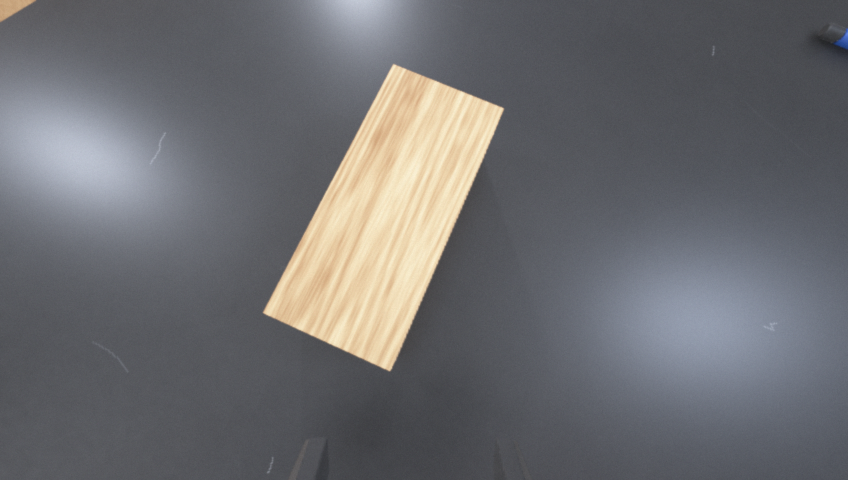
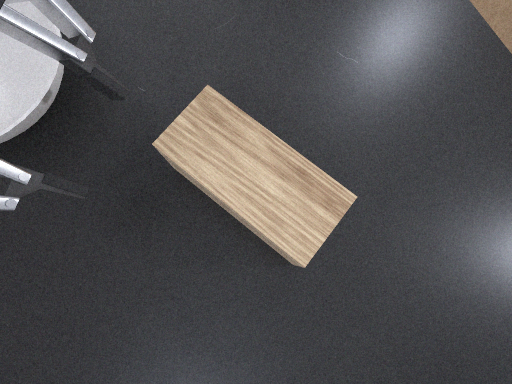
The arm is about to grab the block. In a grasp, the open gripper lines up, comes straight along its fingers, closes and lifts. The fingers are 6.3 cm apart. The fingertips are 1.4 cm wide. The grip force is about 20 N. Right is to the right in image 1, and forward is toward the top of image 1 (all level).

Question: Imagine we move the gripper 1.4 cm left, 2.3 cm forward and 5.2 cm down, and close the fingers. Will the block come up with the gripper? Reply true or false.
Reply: false

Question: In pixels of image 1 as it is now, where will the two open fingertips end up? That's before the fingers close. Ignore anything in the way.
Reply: (324, 373) and (444, 374)
